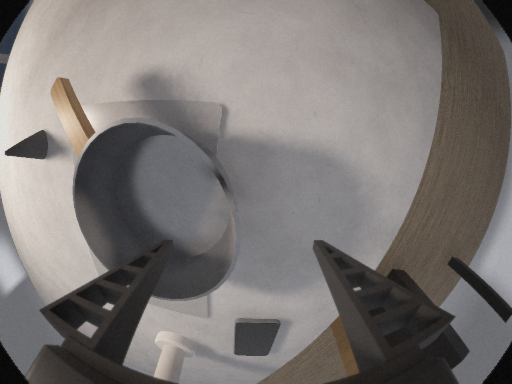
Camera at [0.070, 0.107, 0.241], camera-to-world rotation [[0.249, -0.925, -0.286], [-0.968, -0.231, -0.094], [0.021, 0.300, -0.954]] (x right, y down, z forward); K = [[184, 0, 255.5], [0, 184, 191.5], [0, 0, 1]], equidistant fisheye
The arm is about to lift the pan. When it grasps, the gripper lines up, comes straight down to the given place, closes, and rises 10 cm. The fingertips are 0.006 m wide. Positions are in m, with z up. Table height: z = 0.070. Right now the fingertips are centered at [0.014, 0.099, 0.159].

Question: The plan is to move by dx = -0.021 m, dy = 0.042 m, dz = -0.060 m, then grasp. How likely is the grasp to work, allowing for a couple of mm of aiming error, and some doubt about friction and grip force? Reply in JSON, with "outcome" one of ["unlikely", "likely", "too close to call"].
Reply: {"outcome": "unlikely"}

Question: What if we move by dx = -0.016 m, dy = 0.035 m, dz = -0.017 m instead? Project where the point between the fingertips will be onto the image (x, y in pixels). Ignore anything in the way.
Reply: [186, 238]

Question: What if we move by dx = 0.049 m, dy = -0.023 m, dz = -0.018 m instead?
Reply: [304, 163]

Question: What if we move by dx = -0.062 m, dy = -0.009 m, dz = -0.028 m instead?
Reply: [239, 287]

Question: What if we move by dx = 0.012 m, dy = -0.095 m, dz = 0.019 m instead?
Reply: [399, 265]
